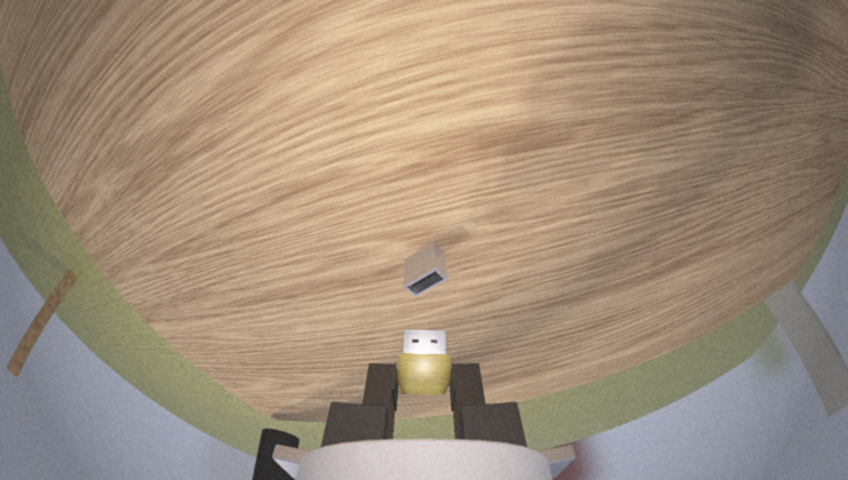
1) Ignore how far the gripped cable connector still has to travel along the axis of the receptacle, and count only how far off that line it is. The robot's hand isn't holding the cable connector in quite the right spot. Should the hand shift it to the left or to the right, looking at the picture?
It should shift it to the right.
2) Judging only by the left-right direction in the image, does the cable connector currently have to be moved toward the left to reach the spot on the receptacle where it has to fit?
No
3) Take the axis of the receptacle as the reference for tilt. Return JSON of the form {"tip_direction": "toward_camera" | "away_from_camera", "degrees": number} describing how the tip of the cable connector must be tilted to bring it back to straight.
{"tip_direction": "away_from_camera", "degrees": 19}
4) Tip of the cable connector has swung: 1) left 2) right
2
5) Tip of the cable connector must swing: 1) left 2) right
1
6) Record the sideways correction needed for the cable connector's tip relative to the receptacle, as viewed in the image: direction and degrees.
Left, 3°
